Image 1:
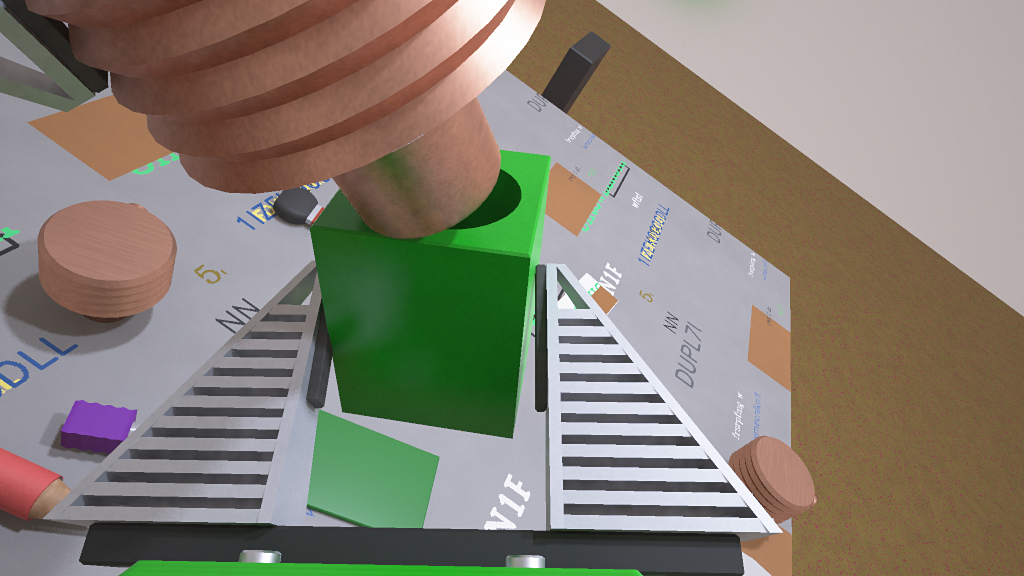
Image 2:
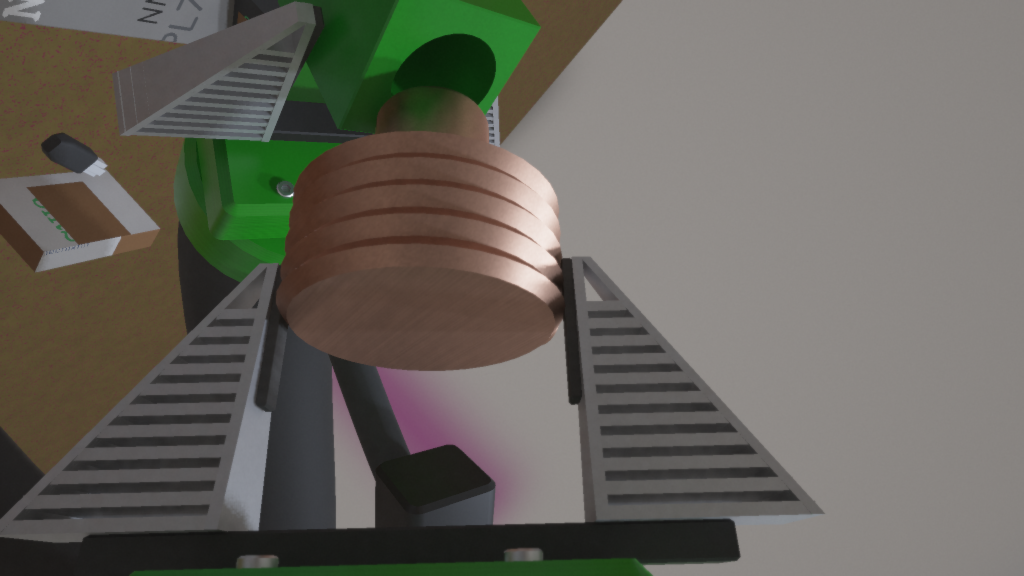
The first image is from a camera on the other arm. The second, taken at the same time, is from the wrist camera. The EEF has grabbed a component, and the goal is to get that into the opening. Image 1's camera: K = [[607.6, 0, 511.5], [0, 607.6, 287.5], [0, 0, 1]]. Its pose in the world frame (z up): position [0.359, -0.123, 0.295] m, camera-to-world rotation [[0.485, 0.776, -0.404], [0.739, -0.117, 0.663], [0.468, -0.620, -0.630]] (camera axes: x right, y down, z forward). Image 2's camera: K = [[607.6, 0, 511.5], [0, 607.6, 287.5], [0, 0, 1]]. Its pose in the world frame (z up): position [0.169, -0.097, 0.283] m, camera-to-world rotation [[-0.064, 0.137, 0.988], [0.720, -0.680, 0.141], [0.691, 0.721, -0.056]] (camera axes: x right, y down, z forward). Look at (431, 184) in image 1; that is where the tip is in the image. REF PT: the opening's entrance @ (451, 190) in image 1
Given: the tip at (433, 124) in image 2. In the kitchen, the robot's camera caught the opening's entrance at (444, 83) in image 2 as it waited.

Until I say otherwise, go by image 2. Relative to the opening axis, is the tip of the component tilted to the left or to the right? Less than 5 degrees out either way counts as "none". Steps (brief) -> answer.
Tip at (433, 124)
30 mm back along its center line: (428, 240)
If it were straight, that would be at (491, 226)
The difference has a component of 60.4 px to the left
At about 4.92 px/mm, that's 60.4 / 4.92 = 12.3 mm
Its rear end leans asin(12.3 / 30) = 24° that way, so its tip points to the right
Answer: right
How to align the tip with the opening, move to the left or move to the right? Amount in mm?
6.8 mm right
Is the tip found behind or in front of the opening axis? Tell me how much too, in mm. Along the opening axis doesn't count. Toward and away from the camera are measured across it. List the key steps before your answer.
Image 2: tip at (433, 124), opening at (444, 83)
Image 1: tip at (431, 184), opening at (451, 190)
Let g be the gap along the axis, d the offset away from image 2's camera, and s the offset to the right in image 2
s ≈ -6.8 mm
In image 2 it looks 6.0 mm out along the axis: 0.73 g + 0.68 d + 0.02 s = 6.0
In image 1 it looks 0.9 mm out along the axis: 0.87 g - 0.39 d + 0.31 s = 0.9
Solving: g = 5.1 mm, d = 3.6 mm
Answer: 3.6 mm behind
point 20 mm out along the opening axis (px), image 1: (450, 78)
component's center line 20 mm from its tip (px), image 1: (372, 80)
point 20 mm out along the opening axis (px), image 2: (483, 147)
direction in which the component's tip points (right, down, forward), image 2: [-0.02, -0.89, 0.45]
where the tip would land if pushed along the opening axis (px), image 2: (424, 109)
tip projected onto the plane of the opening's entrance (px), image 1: (432, 211)
